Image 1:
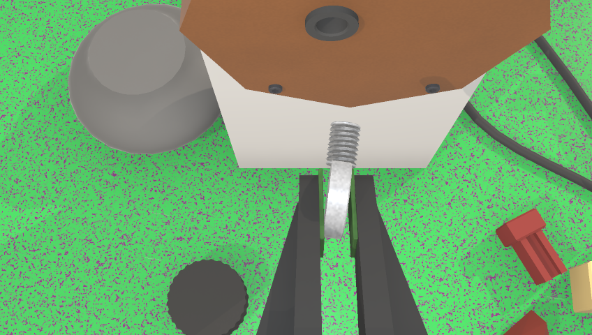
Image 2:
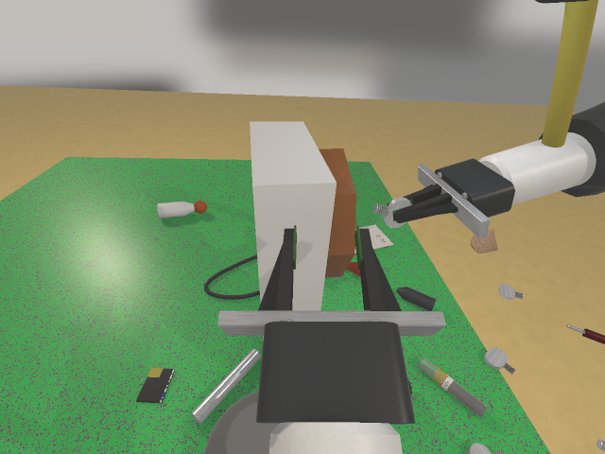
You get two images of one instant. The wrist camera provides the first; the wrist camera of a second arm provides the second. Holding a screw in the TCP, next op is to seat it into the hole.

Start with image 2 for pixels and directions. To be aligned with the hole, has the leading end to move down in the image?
Yes
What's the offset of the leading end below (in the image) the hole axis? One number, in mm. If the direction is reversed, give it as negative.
-2
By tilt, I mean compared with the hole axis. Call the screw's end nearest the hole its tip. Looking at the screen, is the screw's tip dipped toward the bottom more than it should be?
No
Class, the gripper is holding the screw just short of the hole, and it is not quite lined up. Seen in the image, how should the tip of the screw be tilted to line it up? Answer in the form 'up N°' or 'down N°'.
down 13°
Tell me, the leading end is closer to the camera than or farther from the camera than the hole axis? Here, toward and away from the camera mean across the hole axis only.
Farther
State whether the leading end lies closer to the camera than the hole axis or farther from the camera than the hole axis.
Farther
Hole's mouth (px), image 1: [331, 27]
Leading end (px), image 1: [345, 124]
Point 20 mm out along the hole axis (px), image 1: [333, 94]
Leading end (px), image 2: [374, 208]
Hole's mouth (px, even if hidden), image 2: [341, 212]
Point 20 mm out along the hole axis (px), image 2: [366, 211]
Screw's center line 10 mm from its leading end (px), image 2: [386, 210]
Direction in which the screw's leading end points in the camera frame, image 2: [-0.97, -0.17, -0.16]
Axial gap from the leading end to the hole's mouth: 29 mm
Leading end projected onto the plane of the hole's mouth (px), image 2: [340, 210]
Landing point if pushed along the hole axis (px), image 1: [343, 27]
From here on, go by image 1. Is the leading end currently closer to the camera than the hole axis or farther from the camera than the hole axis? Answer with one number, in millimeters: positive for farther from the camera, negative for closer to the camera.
0
